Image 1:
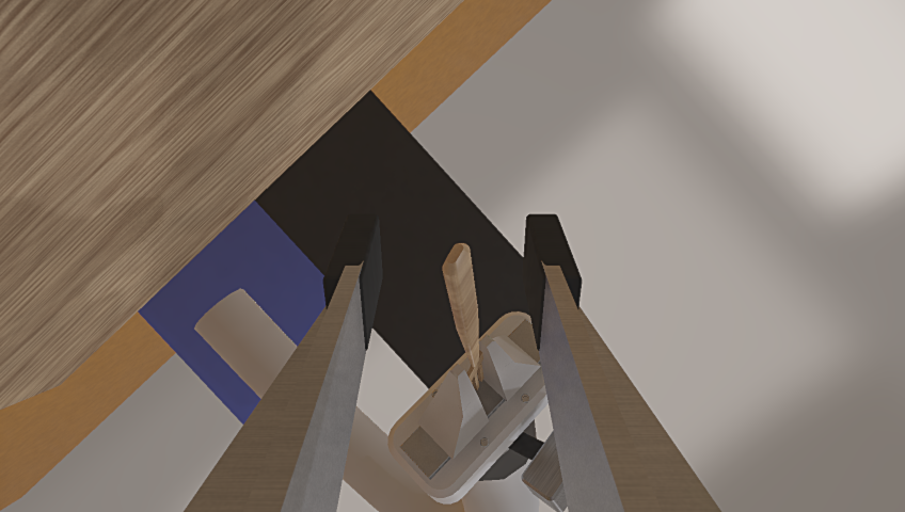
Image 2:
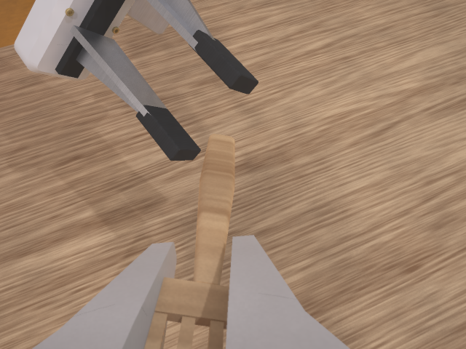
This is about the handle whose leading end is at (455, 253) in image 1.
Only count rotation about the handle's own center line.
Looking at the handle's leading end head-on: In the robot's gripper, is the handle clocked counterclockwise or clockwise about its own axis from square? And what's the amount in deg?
Counterclockwise, 16.0°
